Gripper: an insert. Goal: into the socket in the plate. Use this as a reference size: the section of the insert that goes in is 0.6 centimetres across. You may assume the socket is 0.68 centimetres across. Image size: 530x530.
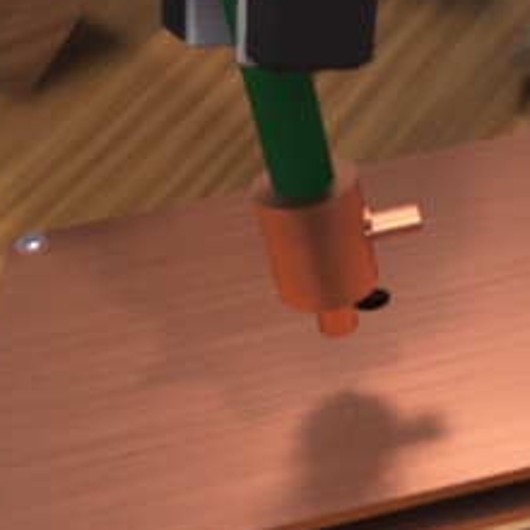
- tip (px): (339, 326)
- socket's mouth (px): (370, 299)
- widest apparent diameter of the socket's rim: 39 px
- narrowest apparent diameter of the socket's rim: 22 px
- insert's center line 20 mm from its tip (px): (311, 212)
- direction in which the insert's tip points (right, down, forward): [0.12, 0.78, 0.62]
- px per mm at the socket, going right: 5.8
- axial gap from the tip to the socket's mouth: 10.1 mm
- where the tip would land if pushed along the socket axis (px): (351, 377)
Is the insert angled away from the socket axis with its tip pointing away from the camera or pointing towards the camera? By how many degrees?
0°
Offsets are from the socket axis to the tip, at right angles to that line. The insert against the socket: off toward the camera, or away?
toward the camera
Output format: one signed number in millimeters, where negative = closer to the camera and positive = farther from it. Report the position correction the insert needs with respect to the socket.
20.5
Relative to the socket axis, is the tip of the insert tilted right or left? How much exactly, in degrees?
0°
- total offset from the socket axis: 21.3 mm
